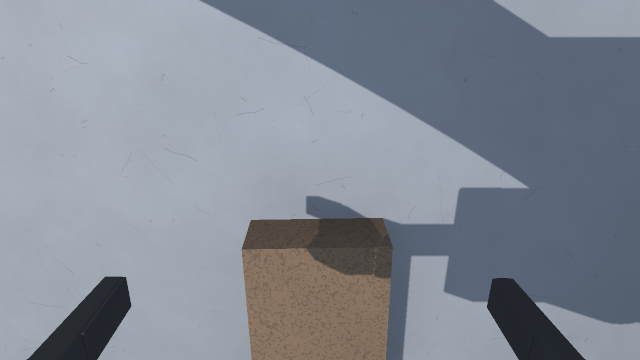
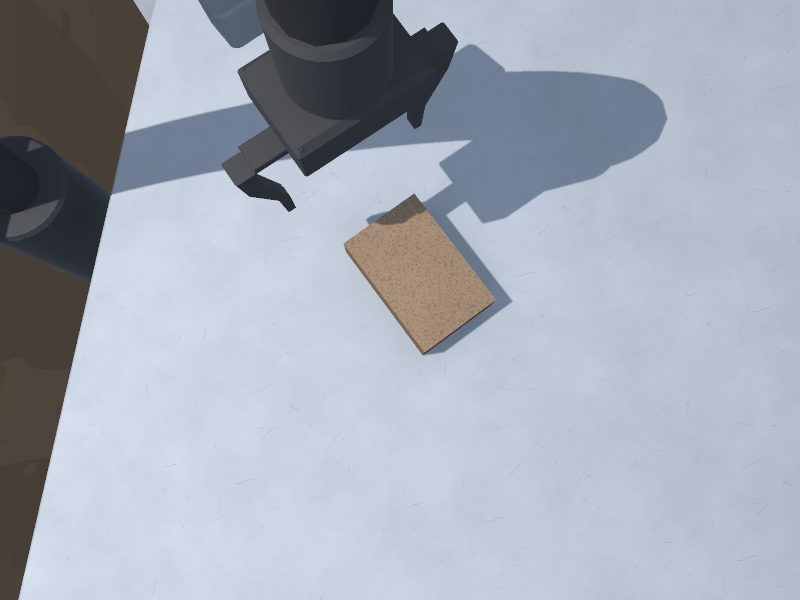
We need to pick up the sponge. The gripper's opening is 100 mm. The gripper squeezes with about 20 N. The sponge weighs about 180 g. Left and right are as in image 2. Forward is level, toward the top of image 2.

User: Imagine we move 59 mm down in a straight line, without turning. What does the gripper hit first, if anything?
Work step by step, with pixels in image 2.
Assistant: Path of the gripper's tip: (352, 162) to (356, 190)
Height above the table: 98 mm to 39 mm
Nothing is in the way.
Answer: Nothing
